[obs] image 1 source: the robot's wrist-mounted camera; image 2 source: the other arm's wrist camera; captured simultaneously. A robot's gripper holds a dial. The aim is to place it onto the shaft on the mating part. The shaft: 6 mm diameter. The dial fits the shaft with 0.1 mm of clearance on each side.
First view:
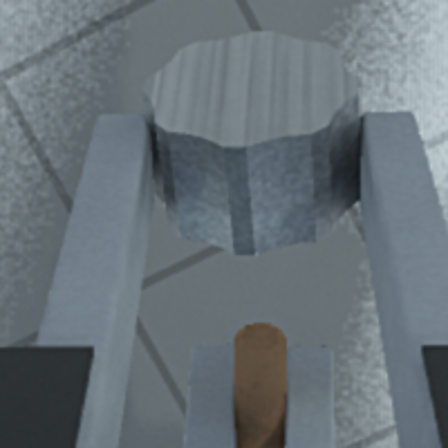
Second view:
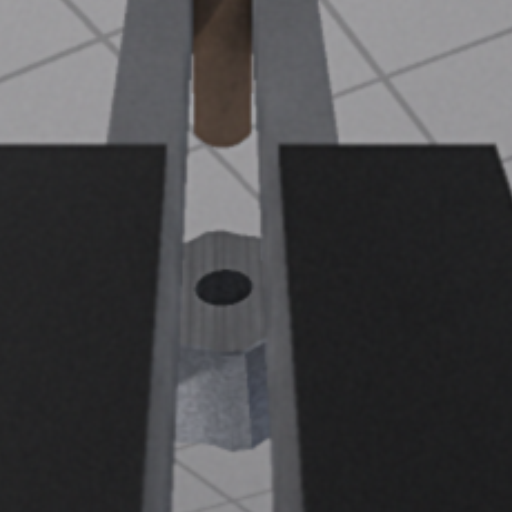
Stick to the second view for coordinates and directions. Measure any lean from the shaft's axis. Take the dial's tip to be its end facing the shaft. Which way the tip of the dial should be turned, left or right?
It should be turned to the right.

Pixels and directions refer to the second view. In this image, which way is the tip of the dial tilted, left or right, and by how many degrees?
Left, 4 degrees

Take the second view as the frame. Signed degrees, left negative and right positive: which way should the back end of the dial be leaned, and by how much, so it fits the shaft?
-4°

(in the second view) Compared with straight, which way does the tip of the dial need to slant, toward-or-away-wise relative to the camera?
Away from the camera

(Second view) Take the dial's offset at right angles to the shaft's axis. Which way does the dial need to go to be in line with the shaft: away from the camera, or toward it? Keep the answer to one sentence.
It needs to go toward the camera.
